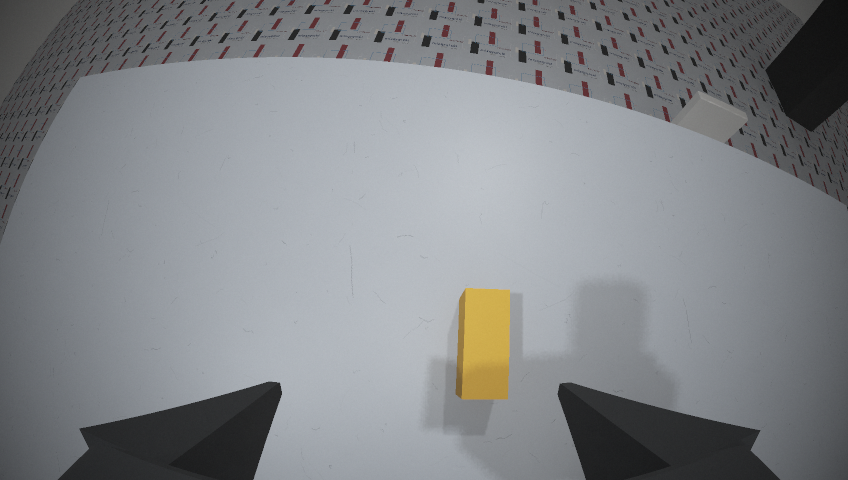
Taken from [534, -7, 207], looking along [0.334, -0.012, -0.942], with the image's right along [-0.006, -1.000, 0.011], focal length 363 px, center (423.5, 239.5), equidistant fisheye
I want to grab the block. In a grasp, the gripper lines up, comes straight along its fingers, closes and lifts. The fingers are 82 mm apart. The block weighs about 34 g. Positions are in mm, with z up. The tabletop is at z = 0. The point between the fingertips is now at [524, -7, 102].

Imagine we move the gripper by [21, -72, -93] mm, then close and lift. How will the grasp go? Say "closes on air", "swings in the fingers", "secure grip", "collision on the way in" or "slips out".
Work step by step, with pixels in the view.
Open fingertips: [476, 340] and [609, 332]
Their height above the table: 9 mm
Way in: a finger hits the block at [478, 366].
Answer: collision on the way in

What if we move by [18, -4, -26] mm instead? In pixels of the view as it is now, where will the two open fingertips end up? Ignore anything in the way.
[319, 335] and [542, 335]

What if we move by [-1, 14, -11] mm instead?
[254, 385] and [504, 394]
